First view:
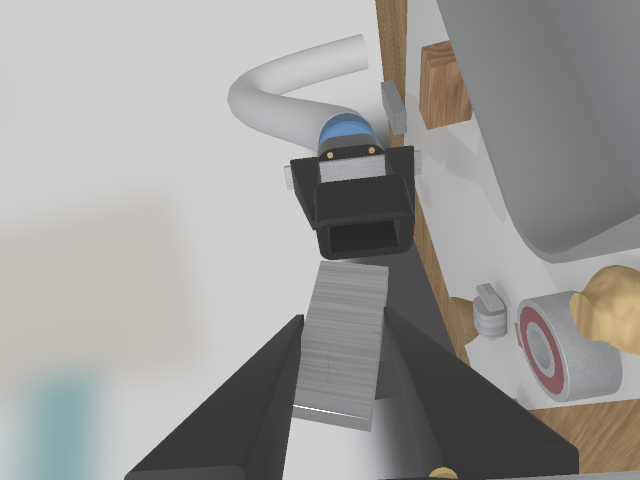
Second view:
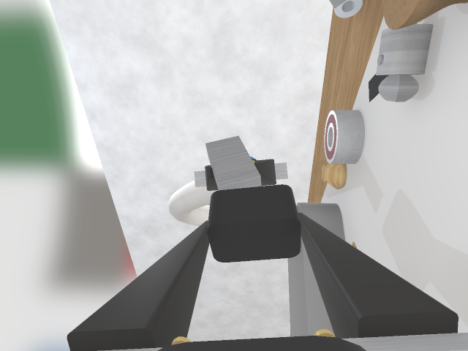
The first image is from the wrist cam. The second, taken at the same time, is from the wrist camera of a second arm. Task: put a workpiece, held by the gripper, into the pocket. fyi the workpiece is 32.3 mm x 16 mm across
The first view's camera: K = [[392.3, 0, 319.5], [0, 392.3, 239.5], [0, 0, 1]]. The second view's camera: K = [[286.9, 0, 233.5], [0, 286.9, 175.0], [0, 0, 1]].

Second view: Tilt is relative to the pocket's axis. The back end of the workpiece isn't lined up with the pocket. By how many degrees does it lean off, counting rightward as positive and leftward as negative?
-13.8°

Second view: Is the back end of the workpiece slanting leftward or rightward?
It slants leftward.

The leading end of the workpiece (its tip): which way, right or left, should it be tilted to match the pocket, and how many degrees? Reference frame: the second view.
Left, 13.8°

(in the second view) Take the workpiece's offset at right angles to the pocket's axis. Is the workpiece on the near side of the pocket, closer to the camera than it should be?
No

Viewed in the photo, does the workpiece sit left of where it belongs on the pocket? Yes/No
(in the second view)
Yes
